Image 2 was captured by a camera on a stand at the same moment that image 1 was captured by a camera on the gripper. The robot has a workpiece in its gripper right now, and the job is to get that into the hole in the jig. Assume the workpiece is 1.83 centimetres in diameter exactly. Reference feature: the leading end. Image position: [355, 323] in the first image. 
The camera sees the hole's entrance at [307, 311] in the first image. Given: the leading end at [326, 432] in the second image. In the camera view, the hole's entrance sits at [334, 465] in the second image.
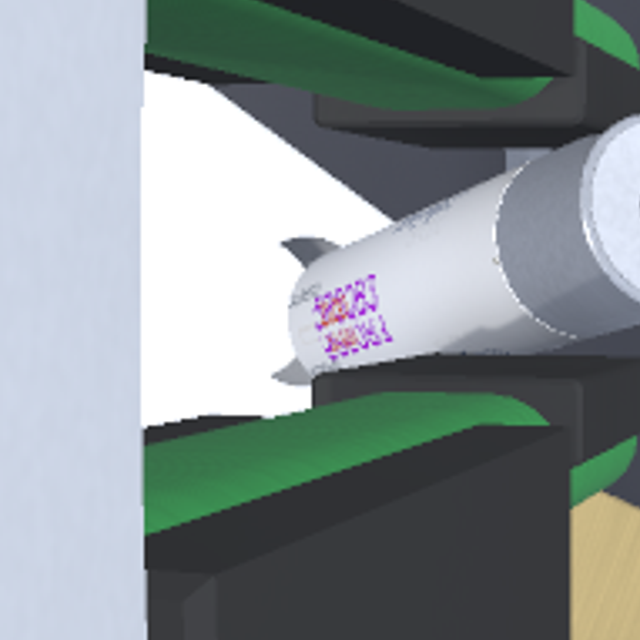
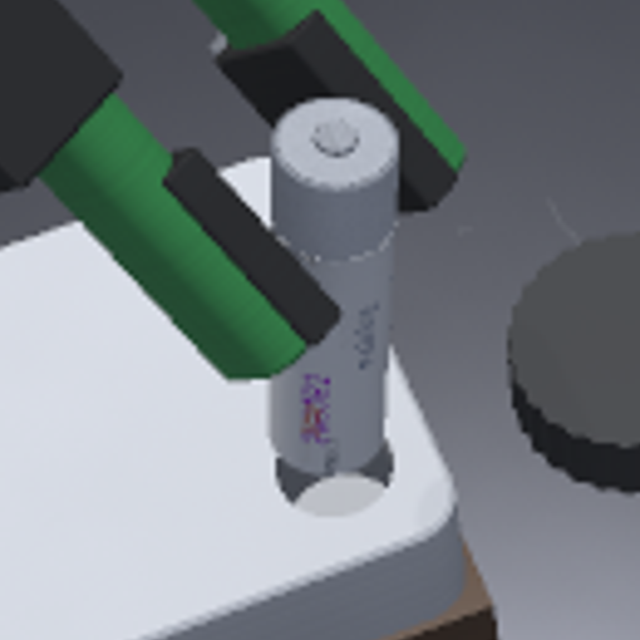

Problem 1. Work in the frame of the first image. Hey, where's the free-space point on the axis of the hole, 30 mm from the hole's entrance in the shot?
[415, 319]

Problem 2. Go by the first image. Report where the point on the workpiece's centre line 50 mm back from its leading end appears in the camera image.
[578, 243]

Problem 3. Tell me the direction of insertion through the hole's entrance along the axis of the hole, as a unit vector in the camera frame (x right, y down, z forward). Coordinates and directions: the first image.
[-0.58, 0.00, 0.81]

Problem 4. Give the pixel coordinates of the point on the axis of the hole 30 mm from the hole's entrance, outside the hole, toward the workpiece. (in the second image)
[315, 366]

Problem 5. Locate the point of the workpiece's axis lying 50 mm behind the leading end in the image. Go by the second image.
[333, 214]

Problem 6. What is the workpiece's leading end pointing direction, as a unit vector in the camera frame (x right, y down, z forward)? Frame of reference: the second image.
[-0.08, 0.57, 0.82]

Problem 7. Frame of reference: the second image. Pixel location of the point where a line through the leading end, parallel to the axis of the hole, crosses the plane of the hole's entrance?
[334, 473]

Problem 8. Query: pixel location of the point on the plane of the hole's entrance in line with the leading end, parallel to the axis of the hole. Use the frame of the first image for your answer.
[313, 320]

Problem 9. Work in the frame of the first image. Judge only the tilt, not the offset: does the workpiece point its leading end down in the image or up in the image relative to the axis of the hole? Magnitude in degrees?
down, 11°

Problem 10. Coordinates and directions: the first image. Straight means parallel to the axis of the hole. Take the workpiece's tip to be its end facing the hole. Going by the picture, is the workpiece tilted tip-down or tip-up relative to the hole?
tip-down

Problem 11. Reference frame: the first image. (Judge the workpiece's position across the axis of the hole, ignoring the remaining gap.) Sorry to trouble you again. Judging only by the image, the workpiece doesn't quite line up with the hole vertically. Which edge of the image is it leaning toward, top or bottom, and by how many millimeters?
Bottom, 1.0 mm

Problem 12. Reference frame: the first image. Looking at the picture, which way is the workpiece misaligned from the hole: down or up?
Down

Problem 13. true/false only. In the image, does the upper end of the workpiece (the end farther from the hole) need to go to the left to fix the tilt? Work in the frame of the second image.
true

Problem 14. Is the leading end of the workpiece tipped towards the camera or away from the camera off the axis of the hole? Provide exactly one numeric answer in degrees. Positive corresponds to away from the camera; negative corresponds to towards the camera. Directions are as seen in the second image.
-7
